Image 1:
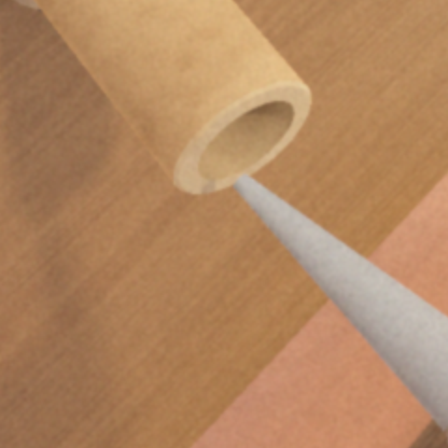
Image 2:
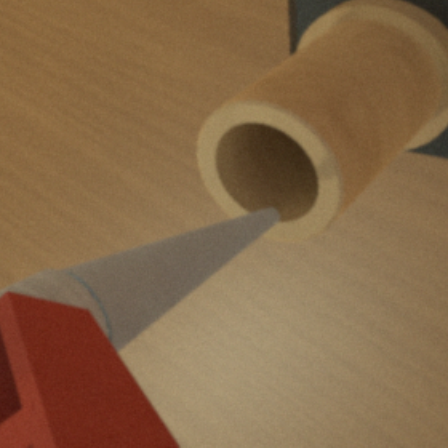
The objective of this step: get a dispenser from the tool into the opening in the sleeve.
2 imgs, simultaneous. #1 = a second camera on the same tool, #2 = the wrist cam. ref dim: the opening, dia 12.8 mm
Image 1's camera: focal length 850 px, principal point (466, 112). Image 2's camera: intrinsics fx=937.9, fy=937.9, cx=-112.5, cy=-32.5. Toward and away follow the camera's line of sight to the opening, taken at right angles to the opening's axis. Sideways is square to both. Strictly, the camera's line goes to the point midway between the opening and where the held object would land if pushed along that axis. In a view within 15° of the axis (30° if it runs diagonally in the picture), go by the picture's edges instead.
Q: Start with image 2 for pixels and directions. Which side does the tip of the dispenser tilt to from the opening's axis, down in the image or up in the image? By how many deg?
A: down, 9°
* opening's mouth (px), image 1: (247, 141)
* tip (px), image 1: (240, 180)
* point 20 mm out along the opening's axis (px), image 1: (357, 275)
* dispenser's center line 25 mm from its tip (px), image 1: (412, 337)
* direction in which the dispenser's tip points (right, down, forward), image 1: [-0.76, -0.63, 0.18]
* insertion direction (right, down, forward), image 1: [-0.65, -0.70, 0.28]
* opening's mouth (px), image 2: (264, 172)
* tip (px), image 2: (272, 215)
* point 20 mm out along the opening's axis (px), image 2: (180, 246)
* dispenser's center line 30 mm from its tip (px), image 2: (97, 306)
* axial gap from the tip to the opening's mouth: 4.2 mm
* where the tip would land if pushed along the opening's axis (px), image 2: (288, 200)
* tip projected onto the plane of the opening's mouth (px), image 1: (217, 152)
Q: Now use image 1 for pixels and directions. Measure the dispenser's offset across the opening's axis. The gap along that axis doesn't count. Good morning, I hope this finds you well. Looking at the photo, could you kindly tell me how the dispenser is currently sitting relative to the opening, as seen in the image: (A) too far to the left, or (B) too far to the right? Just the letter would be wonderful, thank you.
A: A
